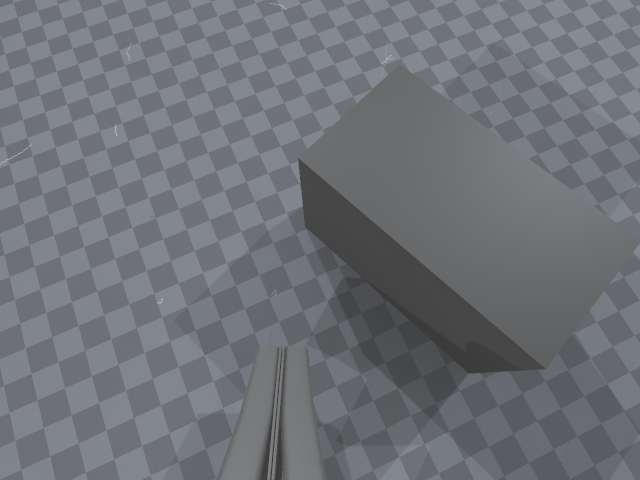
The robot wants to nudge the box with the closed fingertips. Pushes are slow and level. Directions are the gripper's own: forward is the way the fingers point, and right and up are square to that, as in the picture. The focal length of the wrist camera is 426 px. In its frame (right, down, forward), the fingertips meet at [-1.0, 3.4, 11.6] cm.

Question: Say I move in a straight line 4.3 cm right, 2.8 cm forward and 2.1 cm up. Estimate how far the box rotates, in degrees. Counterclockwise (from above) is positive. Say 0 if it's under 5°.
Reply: 0

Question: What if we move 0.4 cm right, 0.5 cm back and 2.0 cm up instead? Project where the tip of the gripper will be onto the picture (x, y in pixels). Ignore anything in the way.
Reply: [293, 327]
